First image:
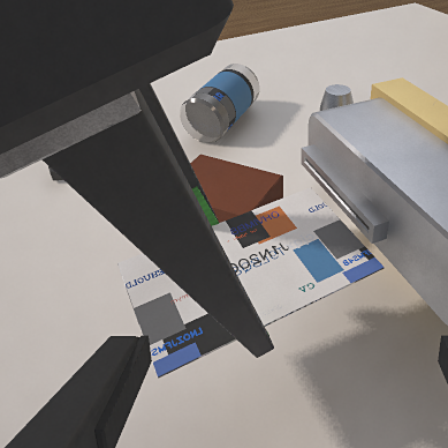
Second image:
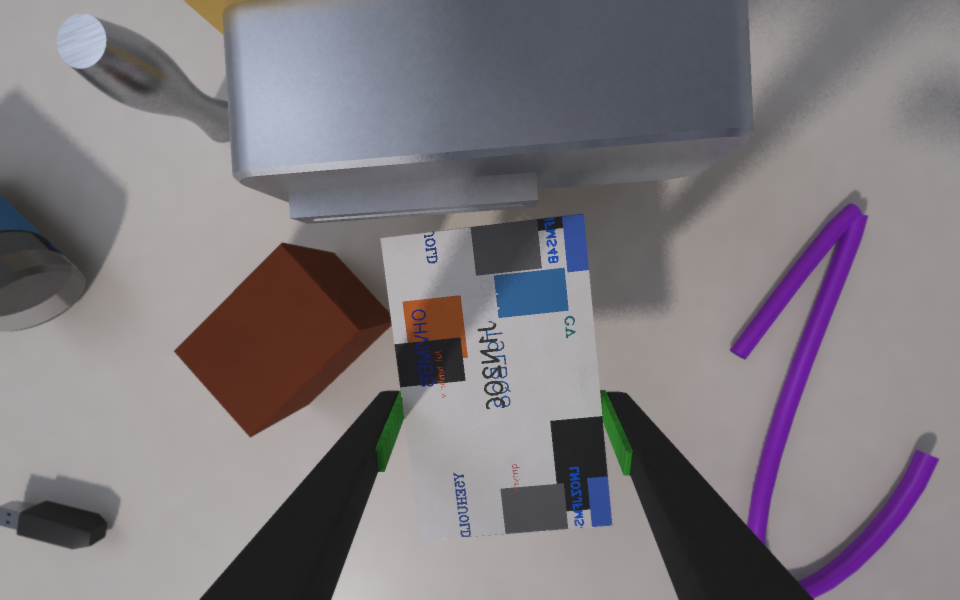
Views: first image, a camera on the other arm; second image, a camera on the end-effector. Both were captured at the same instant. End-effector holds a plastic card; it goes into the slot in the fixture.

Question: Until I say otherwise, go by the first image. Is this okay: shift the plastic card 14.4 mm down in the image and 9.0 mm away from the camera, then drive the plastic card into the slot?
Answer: No. That move goes the wrong way. Tilt the plastic card's rear end 5° up in the image, pivoting on its leading end. Roll it 2° counterclockwise, as seen from its rear end. Move the plastic card 14.4 mm up in the image and 9.0 mm away from the camera. Then guide it straight in.
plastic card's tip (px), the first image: (344, 224)
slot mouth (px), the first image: (333, 191)
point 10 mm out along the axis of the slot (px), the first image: (312, 197)
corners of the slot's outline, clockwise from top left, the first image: (305, 158), (367, 226), (366, 230), (305, 161)
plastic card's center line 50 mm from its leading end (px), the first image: (230, 273)
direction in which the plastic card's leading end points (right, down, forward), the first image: [0.88, -0.35, 0.33]
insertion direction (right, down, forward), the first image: [0.90, -0.27, 0.34]
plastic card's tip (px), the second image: (480, 225)
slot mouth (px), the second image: (415, 212)
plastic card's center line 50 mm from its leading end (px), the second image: (501, 408)
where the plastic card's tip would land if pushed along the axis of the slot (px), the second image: (479, 211)
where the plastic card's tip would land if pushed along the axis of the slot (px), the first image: (352, 221)
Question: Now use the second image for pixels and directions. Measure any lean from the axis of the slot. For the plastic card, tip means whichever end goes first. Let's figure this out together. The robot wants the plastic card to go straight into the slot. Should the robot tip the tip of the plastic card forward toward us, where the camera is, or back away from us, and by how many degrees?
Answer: Back away from us, 4 degrees.
